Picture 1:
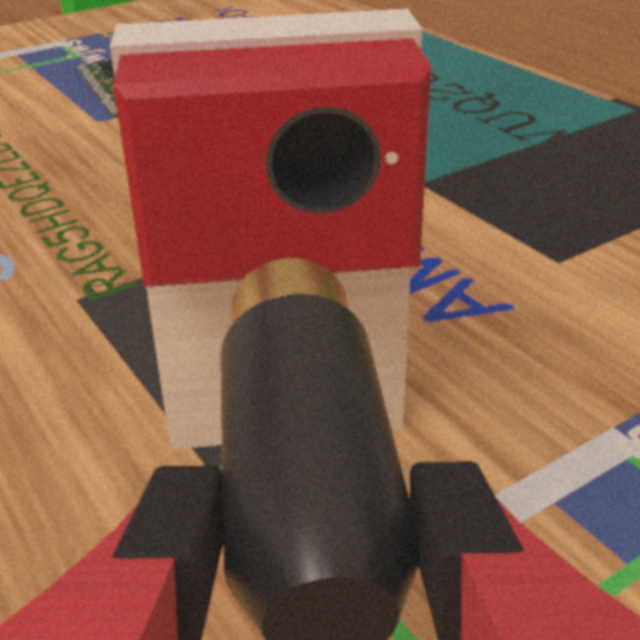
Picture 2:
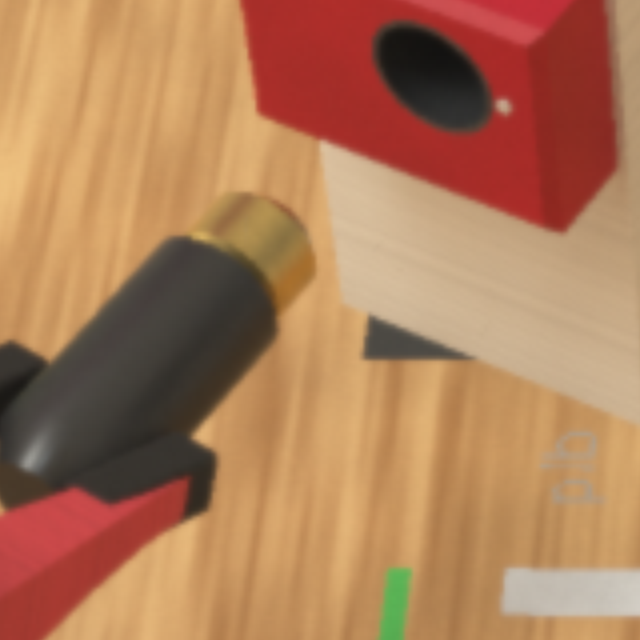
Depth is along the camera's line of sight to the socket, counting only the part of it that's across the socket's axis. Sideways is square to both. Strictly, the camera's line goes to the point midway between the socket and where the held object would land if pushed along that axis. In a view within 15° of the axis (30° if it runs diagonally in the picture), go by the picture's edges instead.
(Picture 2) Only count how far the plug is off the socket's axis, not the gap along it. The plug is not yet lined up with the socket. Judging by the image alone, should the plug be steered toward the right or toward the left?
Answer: Toward the right

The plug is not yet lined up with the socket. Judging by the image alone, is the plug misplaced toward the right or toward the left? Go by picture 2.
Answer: Toward the left

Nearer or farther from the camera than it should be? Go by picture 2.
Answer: farther

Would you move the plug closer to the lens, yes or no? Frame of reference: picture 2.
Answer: Yes

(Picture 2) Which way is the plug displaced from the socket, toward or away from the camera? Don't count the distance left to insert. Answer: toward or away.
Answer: away
